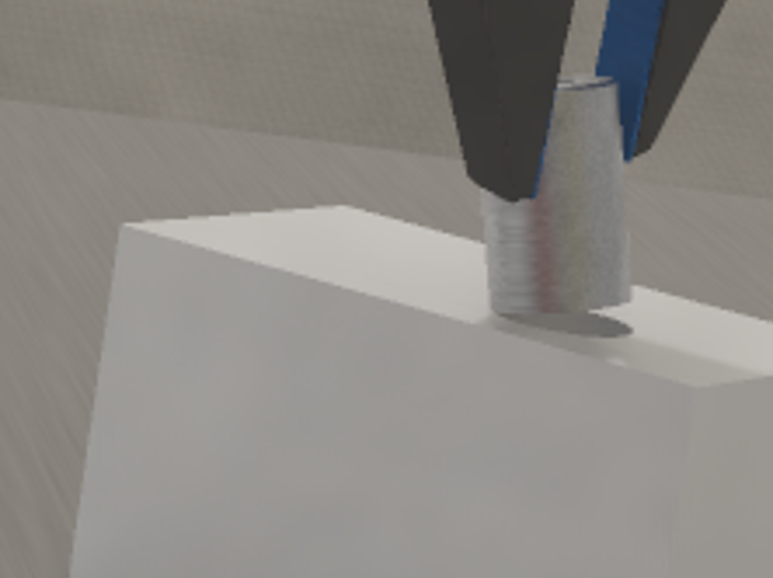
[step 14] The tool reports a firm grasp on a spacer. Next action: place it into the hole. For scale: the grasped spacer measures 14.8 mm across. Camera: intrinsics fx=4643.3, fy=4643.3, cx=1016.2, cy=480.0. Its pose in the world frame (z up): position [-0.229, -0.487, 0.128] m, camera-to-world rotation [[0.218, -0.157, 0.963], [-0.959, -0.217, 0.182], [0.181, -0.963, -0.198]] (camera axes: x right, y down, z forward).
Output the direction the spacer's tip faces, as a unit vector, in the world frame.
[0.02, -0.23, -0.97]
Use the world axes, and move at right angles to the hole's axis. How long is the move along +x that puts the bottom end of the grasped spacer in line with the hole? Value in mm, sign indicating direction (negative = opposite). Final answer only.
4.3
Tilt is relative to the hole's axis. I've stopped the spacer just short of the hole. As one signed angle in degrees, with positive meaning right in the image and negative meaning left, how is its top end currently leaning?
-13.2°
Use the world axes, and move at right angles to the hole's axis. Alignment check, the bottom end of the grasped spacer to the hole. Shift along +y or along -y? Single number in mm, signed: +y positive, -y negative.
0.8
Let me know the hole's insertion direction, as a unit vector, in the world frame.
[0.00, 0.00, -1.00]
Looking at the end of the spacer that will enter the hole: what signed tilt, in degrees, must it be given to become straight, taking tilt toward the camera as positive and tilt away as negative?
-2.6°
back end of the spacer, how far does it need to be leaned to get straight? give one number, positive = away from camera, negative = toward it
-2.6°
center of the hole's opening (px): (562, 319)
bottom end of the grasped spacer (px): (560, 303)
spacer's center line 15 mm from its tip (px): (551, 160)
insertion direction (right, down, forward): [-0.18, 0.96, 0.20]
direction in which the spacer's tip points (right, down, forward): [0.05, 0.98, 0.17]
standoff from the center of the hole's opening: 2.4 mm
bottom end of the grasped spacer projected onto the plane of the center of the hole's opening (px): (557, 326)
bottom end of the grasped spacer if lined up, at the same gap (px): (566, 297)
